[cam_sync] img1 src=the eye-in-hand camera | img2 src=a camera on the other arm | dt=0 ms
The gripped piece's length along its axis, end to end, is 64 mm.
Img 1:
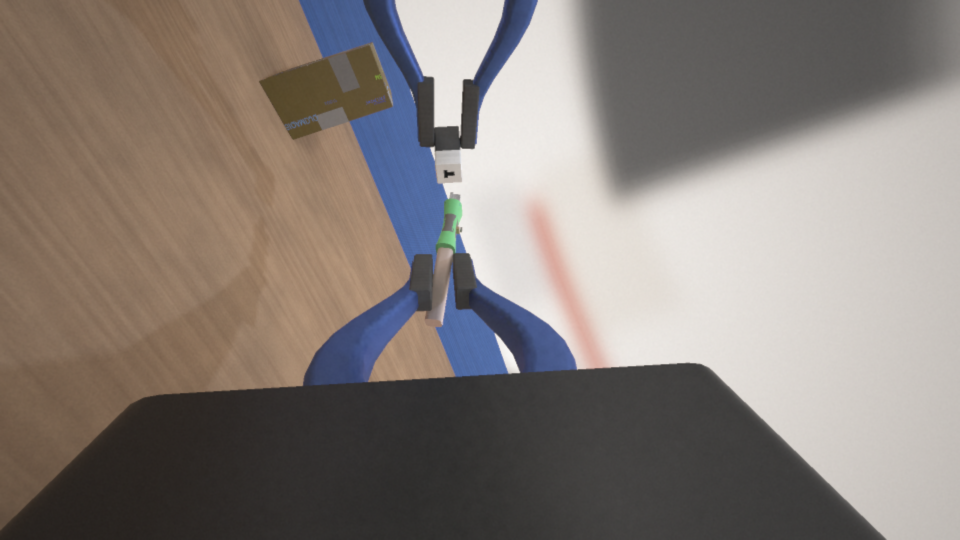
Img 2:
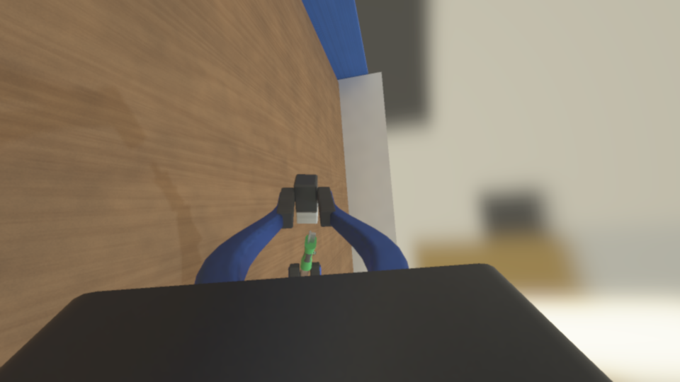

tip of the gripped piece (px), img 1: (455, 195)
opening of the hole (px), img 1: (449, 173)
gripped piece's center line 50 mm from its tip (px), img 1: (439, 289)
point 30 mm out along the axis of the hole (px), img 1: (451, 221)
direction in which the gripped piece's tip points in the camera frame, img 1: [0.09, -0.85, 0.52]
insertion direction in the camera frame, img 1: [-0.08, -0.85, 0.52]
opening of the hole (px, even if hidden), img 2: (307, 217)
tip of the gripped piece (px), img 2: (312, 233)
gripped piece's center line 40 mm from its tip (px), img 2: (304, 269)
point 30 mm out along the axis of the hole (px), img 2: (309, 248)
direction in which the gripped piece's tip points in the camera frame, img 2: [0.21, -0.79, -0.57]
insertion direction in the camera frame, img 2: [0.04, -0.81, -0.59]
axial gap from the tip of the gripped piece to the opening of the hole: 14.7 mm
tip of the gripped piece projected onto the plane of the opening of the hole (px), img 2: (311, 217)
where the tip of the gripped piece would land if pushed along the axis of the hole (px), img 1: (454, 173)

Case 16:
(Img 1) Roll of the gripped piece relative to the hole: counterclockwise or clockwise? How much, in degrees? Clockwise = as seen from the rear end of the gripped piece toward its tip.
Unclear from this view: somewhere between 15.0 deg clockwise and 17.0 deg counterclockwise. A closer look or another angle would help.

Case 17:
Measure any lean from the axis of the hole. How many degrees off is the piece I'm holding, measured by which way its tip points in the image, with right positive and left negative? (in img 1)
9.9°

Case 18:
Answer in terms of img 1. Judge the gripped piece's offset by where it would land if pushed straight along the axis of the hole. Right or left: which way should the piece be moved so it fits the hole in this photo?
left

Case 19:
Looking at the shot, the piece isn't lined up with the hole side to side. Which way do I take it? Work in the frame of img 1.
Left

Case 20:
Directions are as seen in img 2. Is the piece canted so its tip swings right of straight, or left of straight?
Right
